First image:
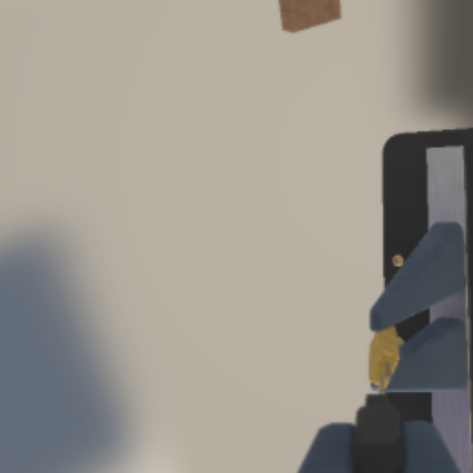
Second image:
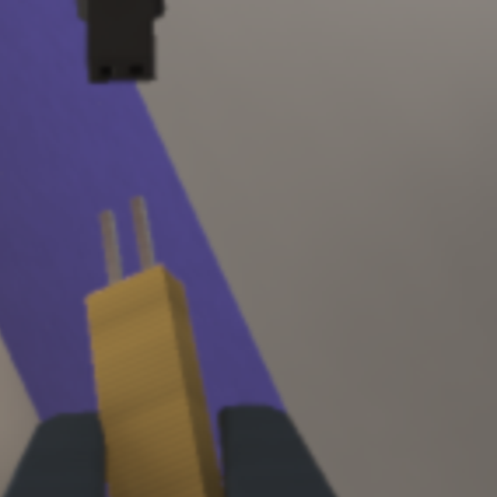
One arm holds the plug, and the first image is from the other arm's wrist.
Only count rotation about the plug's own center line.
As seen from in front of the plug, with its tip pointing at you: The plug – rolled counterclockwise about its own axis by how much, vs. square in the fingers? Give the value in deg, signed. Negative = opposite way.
-26
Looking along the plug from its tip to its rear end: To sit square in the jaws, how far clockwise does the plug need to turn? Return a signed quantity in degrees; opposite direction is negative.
-26
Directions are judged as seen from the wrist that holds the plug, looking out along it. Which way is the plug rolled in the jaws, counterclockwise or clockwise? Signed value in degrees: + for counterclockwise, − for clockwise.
+26
